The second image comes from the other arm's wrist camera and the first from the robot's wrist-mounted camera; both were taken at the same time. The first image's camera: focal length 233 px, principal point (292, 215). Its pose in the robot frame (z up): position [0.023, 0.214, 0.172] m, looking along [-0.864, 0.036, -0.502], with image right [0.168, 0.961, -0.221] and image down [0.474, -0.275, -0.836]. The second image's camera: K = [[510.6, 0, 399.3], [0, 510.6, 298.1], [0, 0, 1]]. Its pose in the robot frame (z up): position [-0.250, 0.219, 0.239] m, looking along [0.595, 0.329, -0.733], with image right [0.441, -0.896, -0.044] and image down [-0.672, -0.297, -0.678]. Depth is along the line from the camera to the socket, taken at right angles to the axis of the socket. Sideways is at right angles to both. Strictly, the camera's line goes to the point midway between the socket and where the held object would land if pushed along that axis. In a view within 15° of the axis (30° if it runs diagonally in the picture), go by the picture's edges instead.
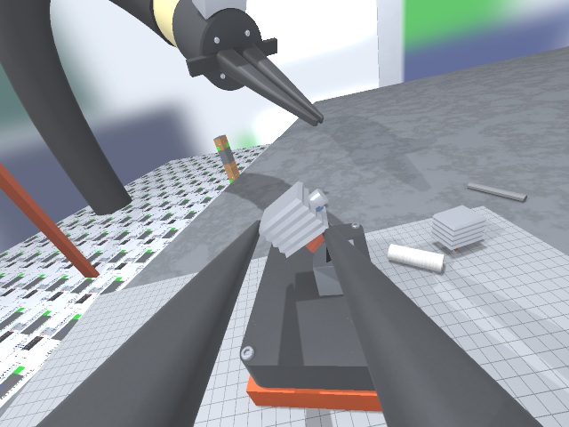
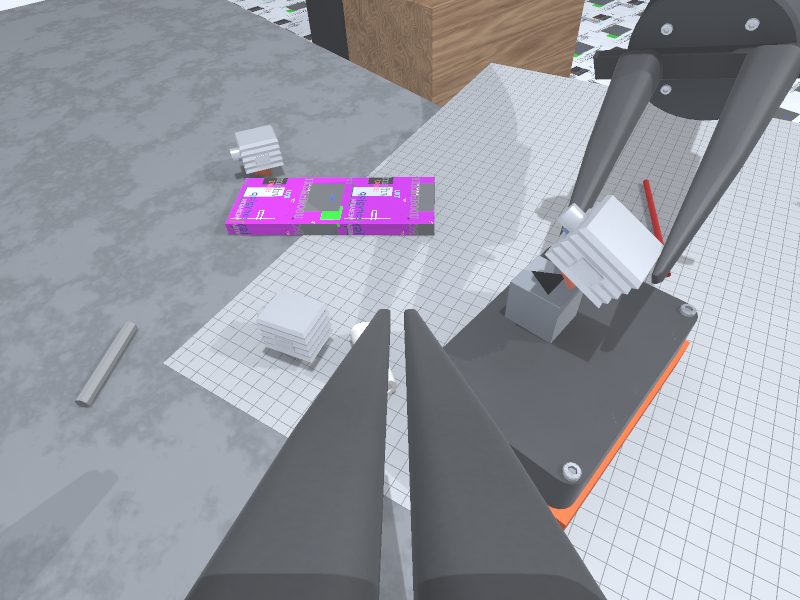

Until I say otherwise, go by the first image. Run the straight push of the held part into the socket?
No. Tilt the held part's rear end 30° right and 3° closer to the camera, pivoting on its tip. Turn it 5° clockwise, as seen from its rear end. Move the held part 8.0 mm right and 1.0 mm closer to the camera. Then push it straight in.

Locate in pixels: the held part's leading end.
(318, 242)

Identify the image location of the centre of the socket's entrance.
(333, 252)

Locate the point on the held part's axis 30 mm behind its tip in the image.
(282, 208)

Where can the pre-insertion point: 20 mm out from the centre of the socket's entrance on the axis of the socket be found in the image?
(329, 225)

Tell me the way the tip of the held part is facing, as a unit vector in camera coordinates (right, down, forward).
[0.68, 0.65, 0.33]

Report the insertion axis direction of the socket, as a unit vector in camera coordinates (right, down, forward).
[0.22, 0.84, 0.50]

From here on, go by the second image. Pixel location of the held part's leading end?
(569, 273)

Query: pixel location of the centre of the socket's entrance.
(548, 280)

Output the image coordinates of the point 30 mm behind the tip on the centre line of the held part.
(620, 241)

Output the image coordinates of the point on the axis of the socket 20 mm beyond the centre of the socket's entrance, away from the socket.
(557, 245)

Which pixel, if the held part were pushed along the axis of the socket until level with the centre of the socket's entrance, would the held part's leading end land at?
(565, 288)

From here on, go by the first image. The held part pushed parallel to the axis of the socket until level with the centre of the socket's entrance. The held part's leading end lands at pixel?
(320, 254)
